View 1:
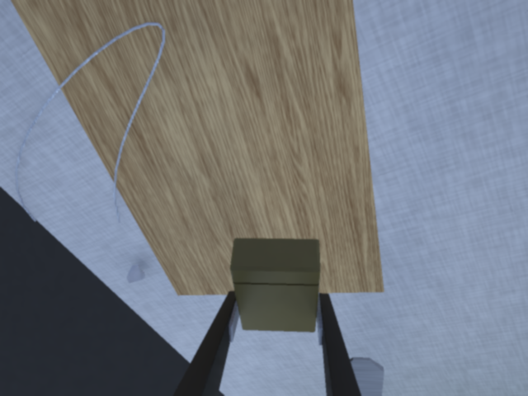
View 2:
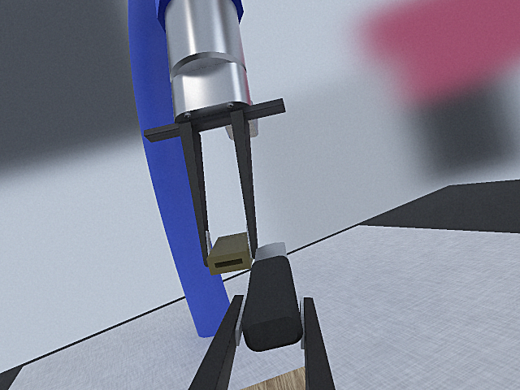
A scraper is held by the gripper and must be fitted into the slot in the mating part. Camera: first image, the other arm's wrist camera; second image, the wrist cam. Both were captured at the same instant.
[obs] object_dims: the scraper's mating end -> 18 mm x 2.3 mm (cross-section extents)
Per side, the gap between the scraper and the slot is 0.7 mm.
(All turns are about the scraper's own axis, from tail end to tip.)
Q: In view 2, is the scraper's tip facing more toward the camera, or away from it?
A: Away
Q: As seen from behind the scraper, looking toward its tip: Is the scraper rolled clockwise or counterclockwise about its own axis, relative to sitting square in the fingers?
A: Counterclockwise
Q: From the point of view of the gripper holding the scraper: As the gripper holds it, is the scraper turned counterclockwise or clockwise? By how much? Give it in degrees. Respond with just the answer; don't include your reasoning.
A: Counterclockwise, 15°
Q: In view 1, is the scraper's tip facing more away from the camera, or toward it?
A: Toward
